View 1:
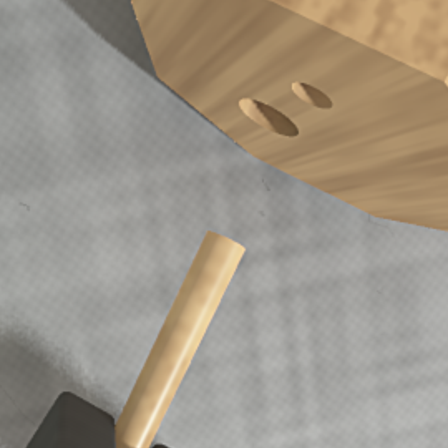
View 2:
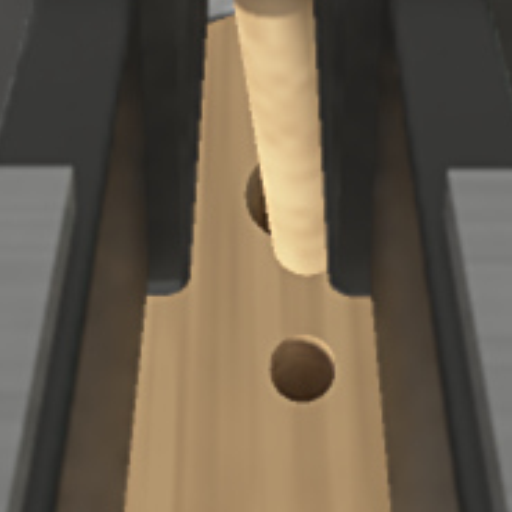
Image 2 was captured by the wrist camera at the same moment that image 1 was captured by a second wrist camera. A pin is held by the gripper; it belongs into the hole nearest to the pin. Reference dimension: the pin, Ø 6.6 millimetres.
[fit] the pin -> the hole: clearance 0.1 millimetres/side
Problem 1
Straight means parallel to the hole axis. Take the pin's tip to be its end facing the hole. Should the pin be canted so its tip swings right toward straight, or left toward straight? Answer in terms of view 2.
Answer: Left

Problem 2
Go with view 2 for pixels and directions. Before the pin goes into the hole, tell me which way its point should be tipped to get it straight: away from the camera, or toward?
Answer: Away

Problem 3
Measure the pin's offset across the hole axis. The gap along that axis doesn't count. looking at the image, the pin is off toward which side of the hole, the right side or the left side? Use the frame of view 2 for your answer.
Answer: the right side

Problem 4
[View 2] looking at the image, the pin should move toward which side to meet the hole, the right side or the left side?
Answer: the left side
